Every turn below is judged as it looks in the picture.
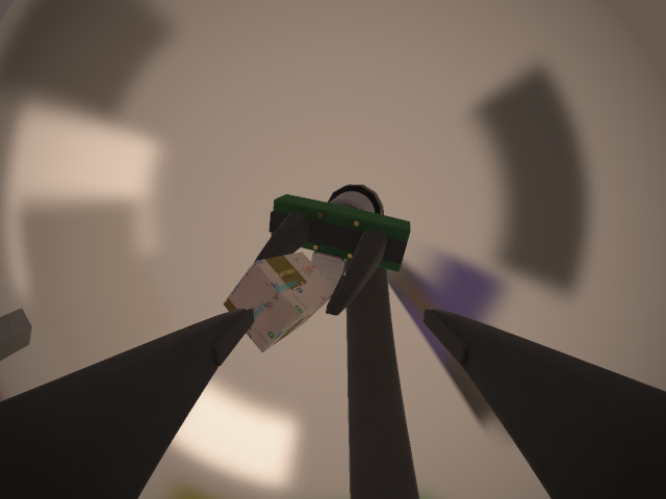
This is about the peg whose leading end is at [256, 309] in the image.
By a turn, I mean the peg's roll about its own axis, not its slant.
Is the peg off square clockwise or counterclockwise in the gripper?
Clockwise
